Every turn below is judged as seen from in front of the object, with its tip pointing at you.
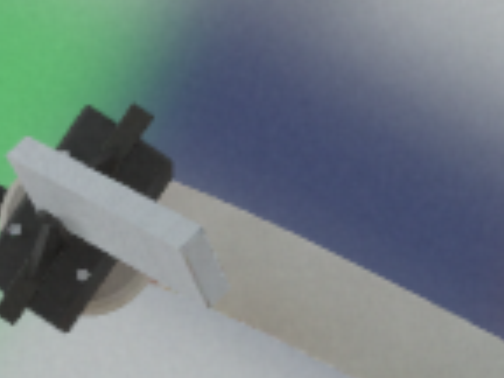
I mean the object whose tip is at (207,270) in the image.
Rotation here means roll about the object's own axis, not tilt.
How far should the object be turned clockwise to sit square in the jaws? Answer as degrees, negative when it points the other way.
-18
